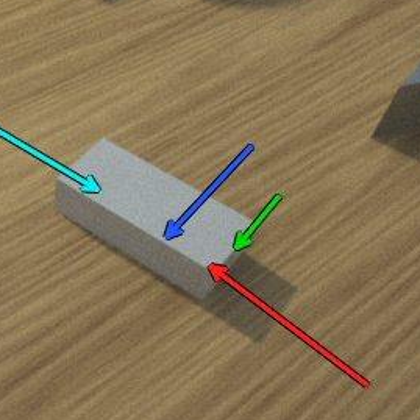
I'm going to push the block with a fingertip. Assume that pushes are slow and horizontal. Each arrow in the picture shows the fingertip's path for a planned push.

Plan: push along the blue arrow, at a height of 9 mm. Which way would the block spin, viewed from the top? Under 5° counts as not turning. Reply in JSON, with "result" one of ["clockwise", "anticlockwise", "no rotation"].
{"result": "clockwise"}
